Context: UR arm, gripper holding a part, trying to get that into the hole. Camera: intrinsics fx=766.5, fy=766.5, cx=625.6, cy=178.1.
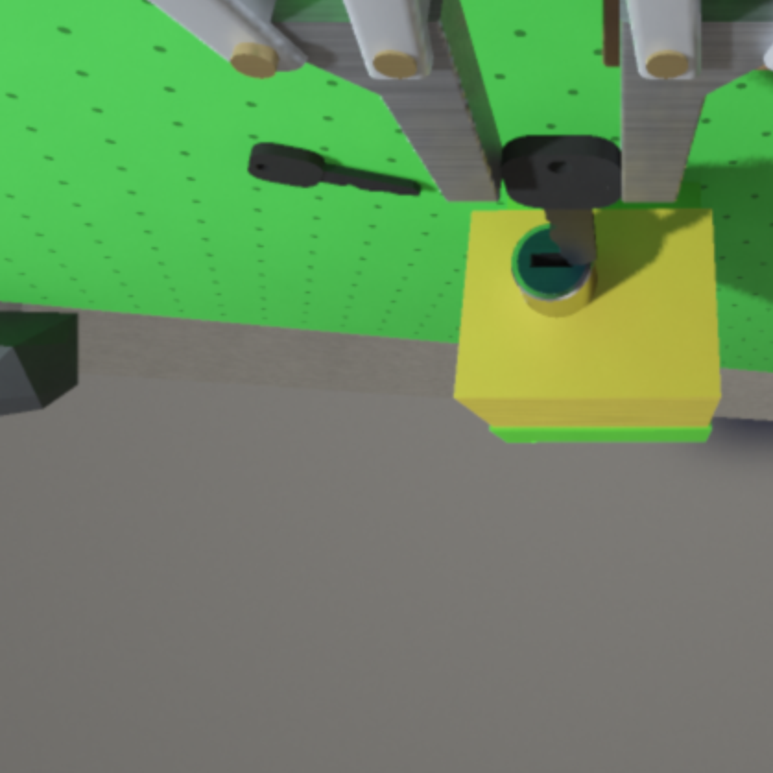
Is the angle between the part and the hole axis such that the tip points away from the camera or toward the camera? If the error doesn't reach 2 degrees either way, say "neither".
neither
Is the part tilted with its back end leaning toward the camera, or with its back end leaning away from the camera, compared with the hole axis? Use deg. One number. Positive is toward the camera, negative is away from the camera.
-1
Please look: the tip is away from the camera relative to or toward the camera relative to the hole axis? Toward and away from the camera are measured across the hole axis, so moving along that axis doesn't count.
Toward
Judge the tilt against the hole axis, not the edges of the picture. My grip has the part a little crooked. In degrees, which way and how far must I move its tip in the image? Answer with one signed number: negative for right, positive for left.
-2°
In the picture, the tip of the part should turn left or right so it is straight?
right
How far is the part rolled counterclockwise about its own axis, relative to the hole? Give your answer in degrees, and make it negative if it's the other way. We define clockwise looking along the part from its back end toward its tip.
0
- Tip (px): (576, 259)
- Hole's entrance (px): (551, 260)
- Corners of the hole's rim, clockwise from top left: (530, 253), (573, 253), (573, 267), (529, 267)
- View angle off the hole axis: 21 degrees
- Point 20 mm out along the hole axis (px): (538, 223)
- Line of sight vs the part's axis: 22 degrees
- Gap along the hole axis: 1 mm
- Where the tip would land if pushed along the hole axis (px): (577, 261)
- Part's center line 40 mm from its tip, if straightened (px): (553, 172)
